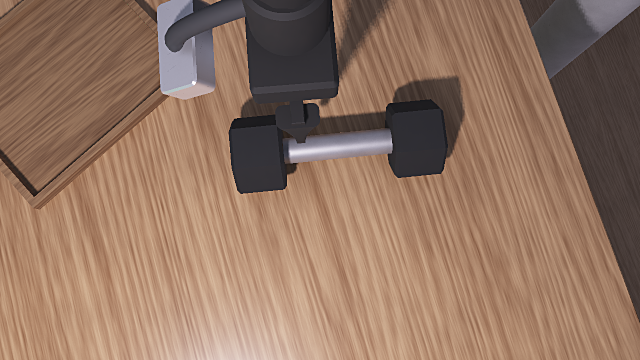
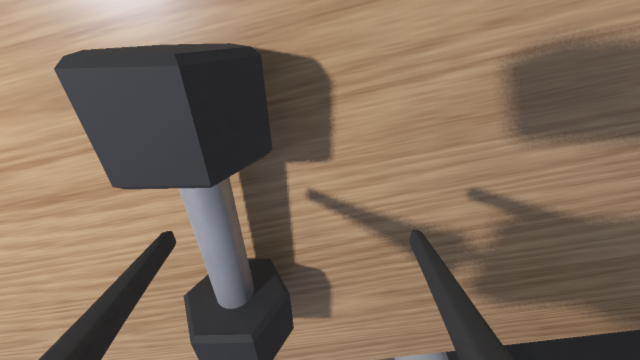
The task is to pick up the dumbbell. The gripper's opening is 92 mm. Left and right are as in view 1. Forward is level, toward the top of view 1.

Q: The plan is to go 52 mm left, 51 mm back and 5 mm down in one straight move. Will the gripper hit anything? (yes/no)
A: no
